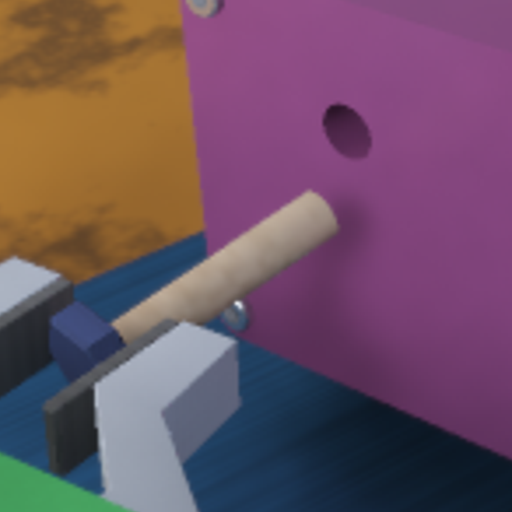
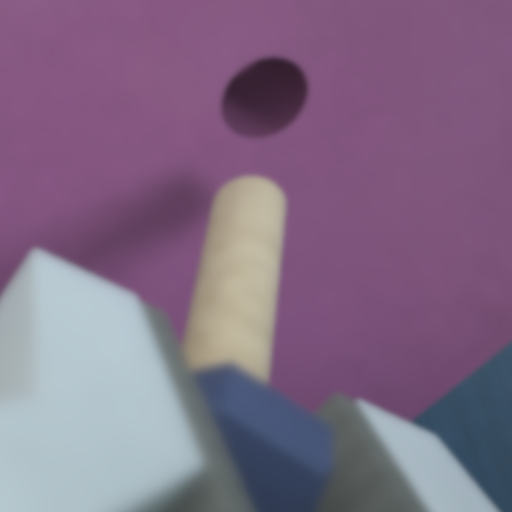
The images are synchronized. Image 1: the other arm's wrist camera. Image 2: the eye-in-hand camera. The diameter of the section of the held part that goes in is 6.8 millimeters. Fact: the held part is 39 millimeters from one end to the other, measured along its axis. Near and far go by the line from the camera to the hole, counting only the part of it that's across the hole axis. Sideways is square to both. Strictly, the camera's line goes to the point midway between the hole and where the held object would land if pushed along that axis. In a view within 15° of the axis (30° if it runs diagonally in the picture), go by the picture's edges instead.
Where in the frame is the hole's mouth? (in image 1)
(347, 132)
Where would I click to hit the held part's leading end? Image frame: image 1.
(321, 213)
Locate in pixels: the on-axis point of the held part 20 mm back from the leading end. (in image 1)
(202, 294)
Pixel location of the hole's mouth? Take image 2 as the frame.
(264, 98)
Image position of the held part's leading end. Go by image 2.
(248, 207)
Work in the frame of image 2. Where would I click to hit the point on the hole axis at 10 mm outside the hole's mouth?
(288, 138)
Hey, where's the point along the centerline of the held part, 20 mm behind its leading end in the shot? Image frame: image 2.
(229, 327)
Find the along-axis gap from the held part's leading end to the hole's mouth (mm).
9
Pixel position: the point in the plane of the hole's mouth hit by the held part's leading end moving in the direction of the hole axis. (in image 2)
(231, 169)
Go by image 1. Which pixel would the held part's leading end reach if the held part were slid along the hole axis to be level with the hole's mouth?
(362, 184)
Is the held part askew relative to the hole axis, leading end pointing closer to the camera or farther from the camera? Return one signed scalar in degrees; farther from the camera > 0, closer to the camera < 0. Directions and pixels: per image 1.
-15
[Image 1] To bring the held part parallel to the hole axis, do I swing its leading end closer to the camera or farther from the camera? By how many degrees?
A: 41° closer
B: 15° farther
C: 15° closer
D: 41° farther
B
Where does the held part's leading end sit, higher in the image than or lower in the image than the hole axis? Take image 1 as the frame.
Lower
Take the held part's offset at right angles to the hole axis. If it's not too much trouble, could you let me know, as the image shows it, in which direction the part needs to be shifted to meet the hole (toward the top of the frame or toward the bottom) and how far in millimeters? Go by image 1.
Toward the top of the frame, 7 mm
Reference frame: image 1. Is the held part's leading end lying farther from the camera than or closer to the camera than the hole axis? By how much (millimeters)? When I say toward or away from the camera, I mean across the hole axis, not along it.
3 mm farther
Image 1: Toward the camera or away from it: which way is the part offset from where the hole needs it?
Away
